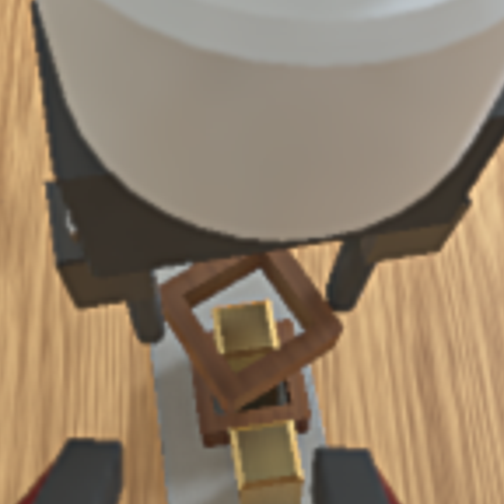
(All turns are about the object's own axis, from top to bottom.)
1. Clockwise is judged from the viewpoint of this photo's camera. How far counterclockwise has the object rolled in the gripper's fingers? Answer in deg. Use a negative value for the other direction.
22.6
